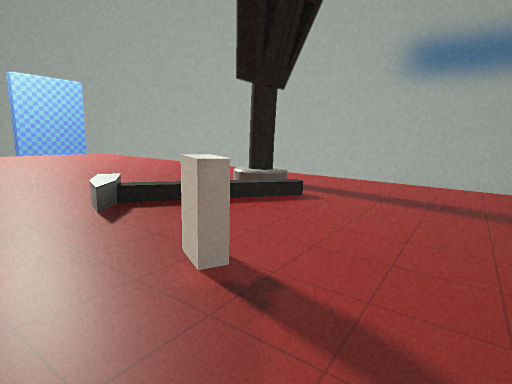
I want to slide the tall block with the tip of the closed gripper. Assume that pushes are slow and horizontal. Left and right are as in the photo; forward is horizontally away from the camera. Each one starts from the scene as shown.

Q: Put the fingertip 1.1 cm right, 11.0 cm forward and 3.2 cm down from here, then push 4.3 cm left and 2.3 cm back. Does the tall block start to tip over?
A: Yes

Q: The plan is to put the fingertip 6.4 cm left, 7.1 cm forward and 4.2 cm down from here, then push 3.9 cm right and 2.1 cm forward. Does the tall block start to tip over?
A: Yes.
